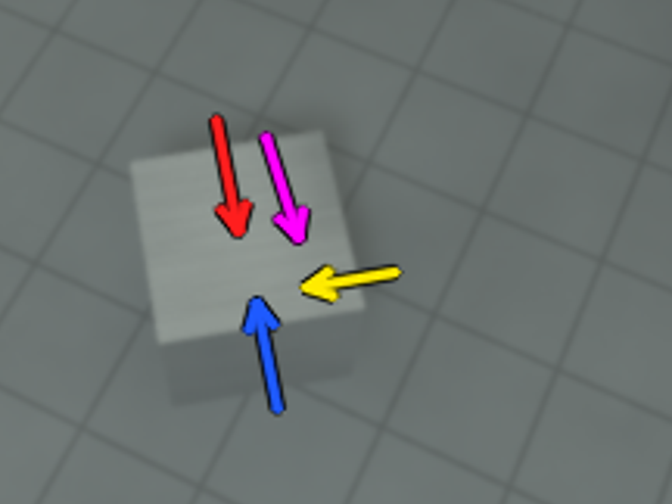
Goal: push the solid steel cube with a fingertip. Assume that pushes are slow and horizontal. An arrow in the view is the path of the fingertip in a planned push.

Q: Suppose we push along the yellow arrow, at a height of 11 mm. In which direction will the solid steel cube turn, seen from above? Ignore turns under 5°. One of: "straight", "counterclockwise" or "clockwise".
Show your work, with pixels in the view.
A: The push goes from [395, 272] to [306, 287].
In the view, it goes mostly left.
The center of mass is at [245, 273]. Projected to the push's height, it's at [245, 294].
The push's line passes through the center of mass.
Pushing left, through the center of mass, slides it with almost no turn.
Answer: straight
